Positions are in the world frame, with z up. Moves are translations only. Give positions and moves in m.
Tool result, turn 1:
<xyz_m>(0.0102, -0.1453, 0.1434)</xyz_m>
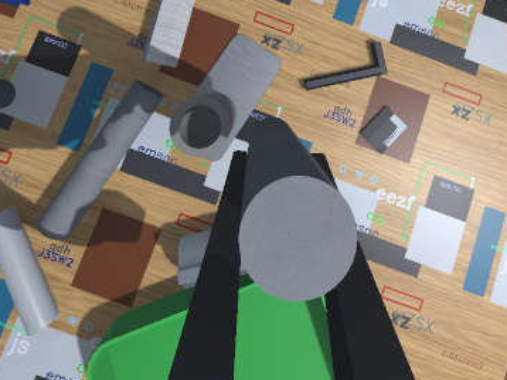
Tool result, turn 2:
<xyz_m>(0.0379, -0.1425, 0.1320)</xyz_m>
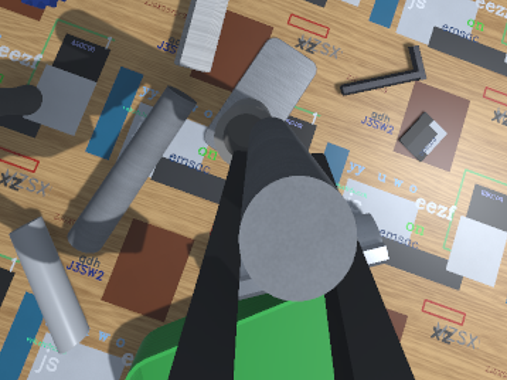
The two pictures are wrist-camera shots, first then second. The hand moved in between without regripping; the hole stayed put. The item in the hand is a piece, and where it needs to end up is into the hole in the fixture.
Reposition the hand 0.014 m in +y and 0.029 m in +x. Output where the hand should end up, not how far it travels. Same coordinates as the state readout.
(0.0669, -0.1285, 0.1320)
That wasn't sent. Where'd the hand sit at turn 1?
(0.0102, -0.1453, 0.1434)
